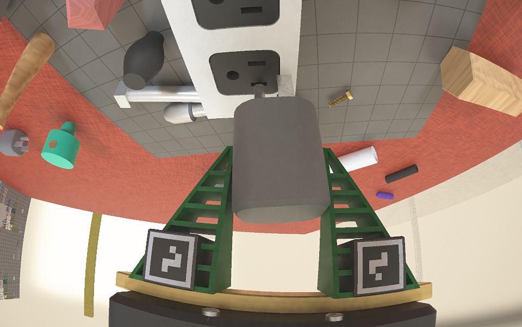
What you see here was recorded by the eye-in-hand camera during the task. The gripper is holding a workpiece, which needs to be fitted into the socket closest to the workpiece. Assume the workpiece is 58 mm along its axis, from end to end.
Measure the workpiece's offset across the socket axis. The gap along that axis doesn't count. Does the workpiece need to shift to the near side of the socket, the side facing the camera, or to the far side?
near
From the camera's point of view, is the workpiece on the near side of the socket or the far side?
The far side.
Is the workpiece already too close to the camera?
No
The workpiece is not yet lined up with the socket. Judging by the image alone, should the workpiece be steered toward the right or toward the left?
Toward the left
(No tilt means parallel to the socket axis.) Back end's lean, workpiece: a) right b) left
a
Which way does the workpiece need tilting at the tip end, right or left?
Right
